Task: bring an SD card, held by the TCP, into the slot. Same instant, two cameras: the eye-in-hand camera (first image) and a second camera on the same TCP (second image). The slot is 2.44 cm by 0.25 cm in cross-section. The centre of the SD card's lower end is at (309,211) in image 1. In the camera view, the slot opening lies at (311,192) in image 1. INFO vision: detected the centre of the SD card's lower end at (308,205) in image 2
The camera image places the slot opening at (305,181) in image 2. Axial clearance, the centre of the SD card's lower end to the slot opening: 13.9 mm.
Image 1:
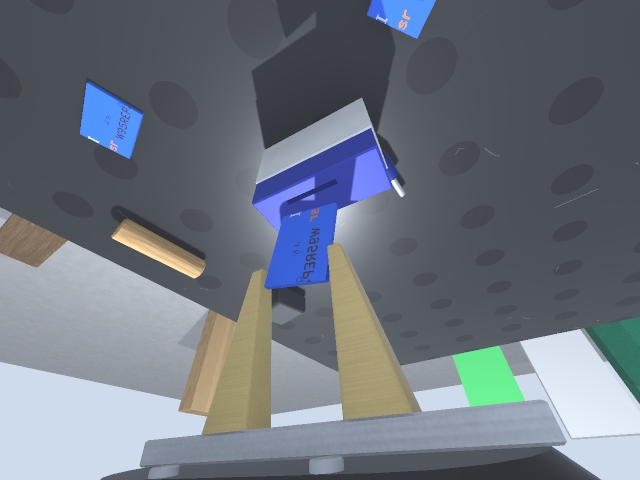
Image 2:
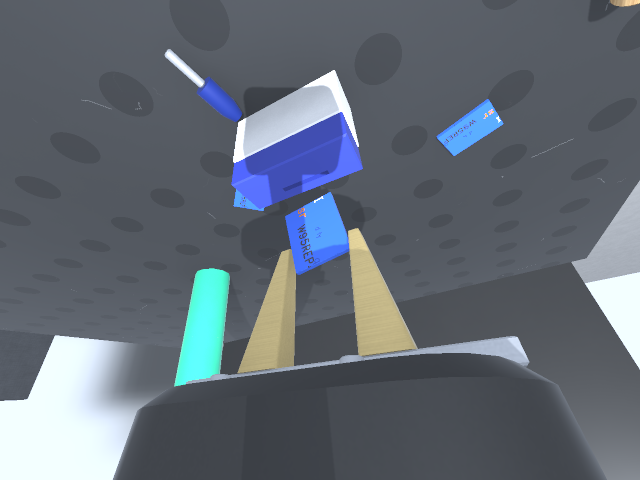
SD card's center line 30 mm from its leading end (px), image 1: (295,279)
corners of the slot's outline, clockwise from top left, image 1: (285,200), (335,178), (338,183), (289,204)
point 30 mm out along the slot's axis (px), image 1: (310,243)
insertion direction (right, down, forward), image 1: [-0.01, -0.73, 0.68]
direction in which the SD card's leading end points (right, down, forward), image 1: [0.13, -0.81, 0.57]
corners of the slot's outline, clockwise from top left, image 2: (282,188), (327,170), (329,173), (285,191)
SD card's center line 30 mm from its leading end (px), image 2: (322,257)
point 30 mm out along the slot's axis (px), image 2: (308,233)
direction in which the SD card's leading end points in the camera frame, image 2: [-0.22, -0.76, 0.61]
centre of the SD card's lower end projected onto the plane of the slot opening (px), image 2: (306,183)
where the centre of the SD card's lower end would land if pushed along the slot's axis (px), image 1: (309,190)

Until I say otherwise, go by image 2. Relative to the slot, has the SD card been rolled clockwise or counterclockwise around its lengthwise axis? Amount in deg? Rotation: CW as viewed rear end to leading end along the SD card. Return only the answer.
0°

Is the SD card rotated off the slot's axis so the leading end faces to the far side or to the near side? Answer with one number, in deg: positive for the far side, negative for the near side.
8

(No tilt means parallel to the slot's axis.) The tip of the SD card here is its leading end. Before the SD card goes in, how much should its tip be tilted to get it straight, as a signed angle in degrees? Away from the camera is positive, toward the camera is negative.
-8°

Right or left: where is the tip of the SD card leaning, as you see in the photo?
left

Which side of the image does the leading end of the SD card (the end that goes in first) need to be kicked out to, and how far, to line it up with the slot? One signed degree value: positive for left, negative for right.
-8°

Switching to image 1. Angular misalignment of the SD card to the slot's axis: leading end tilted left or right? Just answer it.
right

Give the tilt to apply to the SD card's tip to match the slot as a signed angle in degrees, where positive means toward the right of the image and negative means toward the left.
-8°
